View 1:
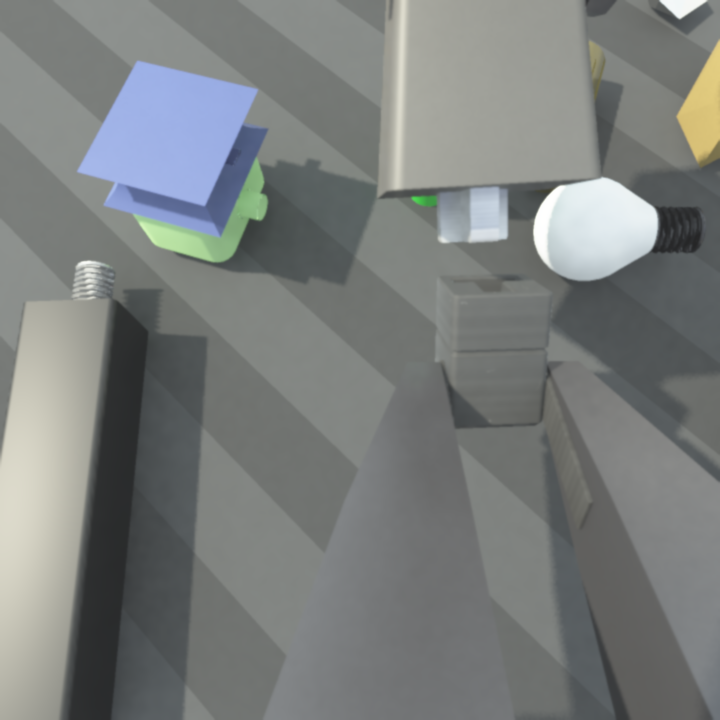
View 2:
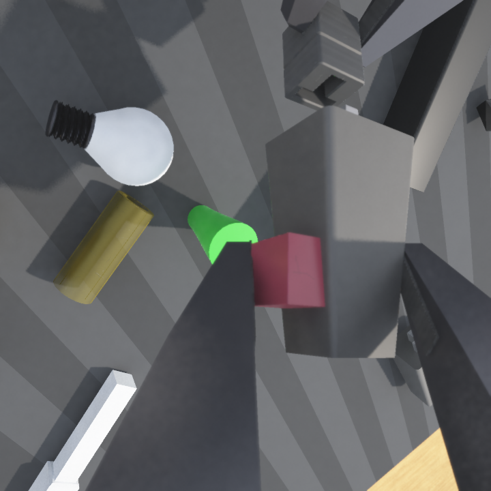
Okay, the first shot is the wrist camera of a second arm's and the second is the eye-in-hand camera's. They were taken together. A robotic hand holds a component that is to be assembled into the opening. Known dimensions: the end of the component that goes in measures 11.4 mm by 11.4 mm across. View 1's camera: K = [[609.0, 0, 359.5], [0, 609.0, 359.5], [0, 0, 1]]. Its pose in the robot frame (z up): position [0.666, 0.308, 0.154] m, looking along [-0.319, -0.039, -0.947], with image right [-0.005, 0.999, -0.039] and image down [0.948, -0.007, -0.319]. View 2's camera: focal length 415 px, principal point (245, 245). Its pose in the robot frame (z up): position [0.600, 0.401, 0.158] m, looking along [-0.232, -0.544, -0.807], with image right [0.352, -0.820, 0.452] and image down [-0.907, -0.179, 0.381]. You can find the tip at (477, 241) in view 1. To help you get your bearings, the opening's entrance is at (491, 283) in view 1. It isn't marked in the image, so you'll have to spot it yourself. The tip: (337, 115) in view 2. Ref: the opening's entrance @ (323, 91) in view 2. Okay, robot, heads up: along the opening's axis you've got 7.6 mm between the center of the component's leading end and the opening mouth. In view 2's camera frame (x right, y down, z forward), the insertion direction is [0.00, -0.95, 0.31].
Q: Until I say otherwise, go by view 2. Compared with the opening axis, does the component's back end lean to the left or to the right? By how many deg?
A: left, 4°
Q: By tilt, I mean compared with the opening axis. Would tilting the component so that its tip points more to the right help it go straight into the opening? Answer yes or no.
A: no
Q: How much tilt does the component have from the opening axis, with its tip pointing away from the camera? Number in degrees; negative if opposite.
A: -6
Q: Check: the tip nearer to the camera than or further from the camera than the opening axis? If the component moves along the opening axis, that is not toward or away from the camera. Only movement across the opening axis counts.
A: further
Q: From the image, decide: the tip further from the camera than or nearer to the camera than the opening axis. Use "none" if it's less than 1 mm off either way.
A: further
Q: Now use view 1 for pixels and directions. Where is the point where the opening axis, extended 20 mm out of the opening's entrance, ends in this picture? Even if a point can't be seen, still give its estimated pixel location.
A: (497, 162)
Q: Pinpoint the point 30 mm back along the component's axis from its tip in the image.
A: (474, 46)
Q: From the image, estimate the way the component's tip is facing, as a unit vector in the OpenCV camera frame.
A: [0.06, 0.98, 0.21]
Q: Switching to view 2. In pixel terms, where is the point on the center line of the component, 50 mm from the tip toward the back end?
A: (338, 295)
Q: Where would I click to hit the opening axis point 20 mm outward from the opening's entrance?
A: (328, 153)
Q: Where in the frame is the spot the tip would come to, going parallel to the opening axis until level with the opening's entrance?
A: (335, 92)
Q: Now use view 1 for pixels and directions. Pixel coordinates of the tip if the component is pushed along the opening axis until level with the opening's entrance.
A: (475, 285)
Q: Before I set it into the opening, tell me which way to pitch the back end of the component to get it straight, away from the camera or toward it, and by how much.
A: Toward the camera by 6°
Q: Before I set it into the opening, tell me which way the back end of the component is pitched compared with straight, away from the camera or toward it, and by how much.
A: Away from the camera by 6°
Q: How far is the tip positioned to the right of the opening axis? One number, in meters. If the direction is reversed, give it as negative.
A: -0.003
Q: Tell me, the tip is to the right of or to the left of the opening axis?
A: left
